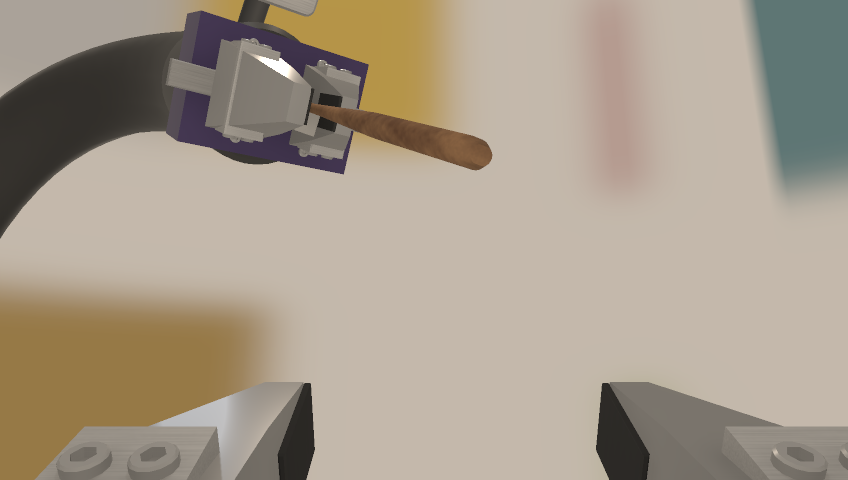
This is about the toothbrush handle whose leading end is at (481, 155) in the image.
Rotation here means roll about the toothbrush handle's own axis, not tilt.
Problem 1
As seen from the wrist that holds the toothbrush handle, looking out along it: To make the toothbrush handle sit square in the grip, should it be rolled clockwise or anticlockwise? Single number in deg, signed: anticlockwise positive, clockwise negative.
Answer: -5.2

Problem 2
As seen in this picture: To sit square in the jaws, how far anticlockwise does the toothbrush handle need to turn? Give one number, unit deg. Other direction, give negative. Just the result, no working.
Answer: 5.2
